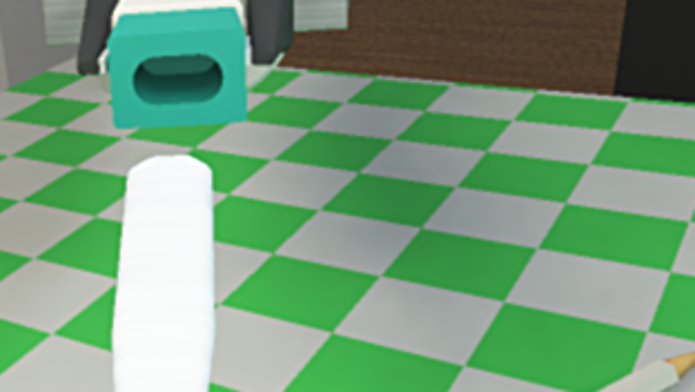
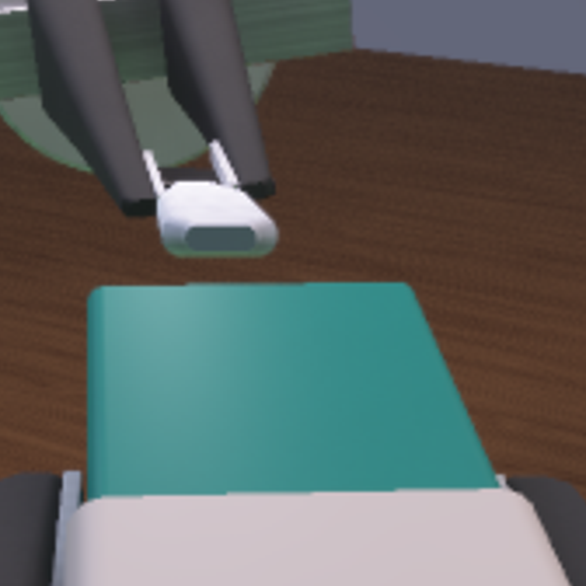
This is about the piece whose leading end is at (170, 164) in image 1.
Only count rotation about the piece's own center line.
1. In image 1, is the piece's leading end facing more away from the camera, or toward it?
away
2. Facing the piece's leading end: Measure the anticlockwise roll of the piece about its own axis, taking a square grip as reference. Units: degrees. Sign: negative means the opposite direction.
-9
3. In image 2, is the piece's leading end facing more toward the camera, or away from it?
toward
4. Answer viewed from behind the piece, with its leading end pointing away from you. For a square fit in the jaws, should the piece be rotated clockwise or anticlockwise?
clockwise
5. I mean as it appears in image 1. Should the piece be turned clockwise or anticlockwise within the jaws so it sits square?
clockwise
